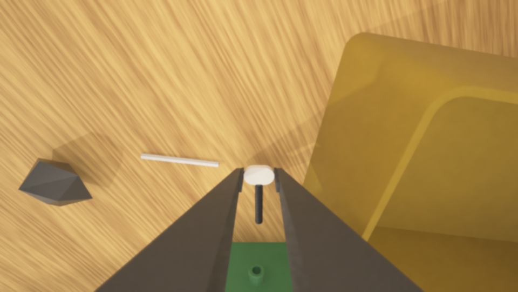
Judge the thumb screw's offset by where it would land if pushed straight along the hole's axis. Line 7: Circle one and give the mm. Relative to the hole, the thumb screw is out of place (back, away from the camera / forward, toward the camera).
Back, away from the camera, 22.2 mm
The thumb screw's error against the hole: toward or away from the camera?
Away
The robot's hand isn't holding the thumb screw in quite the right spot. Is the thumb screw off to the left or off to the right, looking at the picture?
It's off to the right.
